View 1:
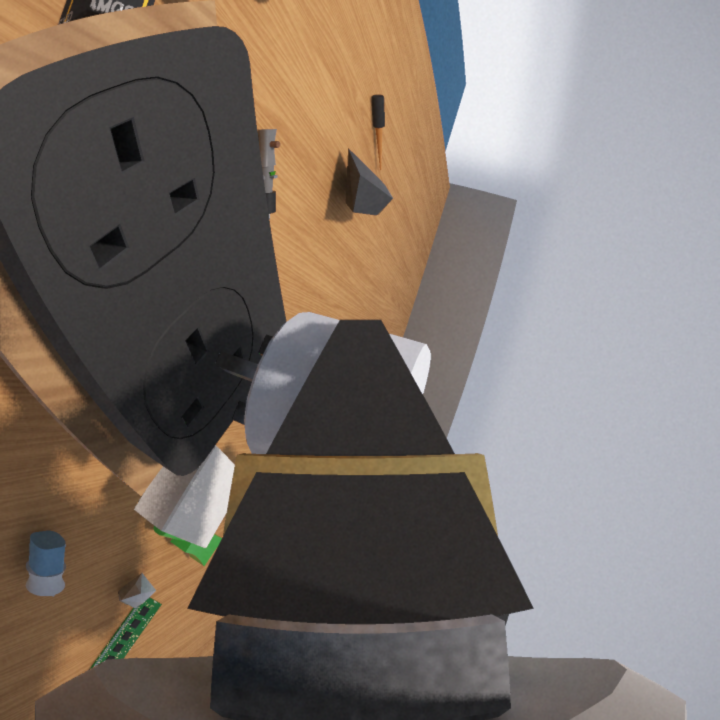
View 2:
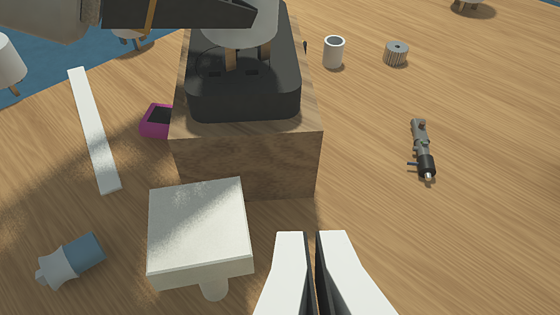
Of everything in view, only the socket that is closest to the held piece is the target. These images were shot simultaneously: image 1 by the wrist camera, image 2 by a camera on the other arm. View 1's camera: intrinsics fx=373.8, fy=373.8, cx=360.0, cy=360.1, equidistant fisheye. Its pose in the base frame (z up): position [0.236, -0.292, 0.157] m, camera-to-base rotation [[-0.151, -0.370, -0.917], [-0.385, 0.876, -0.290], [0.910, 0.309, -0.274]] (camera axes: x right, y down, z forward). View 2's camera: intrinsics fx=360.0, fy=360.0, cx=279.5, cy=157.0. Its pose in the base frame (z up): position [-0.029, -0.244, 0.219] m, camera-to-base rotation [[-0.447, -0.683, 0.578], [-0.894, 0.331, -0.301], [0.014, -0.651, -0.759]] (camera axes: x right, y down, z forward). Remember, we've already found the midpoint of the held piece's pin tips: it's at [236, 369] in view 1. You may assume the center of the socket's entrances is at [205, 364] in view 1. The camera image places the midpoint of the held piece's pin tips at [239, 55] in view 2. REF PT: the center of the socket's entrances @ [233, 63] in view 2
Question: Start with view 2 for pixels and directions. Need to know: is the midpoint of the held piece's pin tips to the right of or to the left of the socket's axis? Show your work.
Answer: Tip at [239, 55], socket at [233, 63]
Gap along the axis ≈ 7.3 mm
Pushed straight in, it lands at [240, 66]
Its miss has a component of 7.1 px right
Scale that way ≈ 1.65 px/mm
Offset = 7.1 / 1.65 = 4.3 mm
Final answer: right

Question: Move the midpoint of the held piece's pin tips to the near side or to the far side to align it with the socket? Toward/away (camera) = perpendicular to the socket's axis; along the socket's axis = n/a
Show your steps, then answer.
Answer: View 2: tip at [239, 55], socket at [233, 63]
View 1: tip at [236, 369], socket at [205, 364]
Let g be the gap along the axis, d the offset away from view 2's camera, and s the offset to the right in view 2
s ≈ 4.3 mm
In view 2 it looks 4.1 mm out along the axis: 0.82 g + 0.57 d - 0.01 s = 4.1
In view 1 it looks 8.8 mm out along the axis: 0.79 g - 0.55 d + 0.27 s = 8.8
Solving: g = 7.4 mm, d = -3.3 mm
Final answer: far side

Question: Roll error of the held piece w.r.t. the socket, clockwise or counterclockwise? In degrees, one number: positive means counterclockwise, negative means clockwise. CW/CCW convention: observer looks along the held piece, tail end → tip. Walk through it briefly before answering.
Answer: Across its tip, its midline runs from [217, 61] to [260, 49]
Matched to the socket, that would run from [215, 55] to [263, 55]
So it's rolled about 26° counterclockwise
Final answer: 26
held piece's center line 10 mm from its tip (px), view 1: [265, 379]
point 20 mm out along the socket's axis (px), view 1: [260, 389]
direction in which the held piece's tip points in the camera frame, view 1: [-0.93, -0.28, 0.25]
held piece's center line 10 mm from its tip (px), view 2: [239, 40]
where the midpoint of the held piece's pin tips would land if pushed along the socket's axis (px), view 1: [217, 361]
